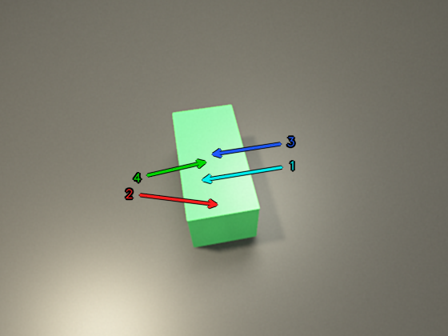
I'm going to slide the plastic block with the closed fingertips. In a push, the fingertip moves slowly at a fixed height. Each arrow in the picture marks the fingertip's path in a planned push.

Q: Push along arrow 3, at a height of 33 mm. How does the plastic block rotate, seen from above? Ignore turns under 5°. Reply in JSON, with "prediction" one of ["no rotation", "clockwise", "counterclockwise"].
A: {"prediction": "counterclockwise"}
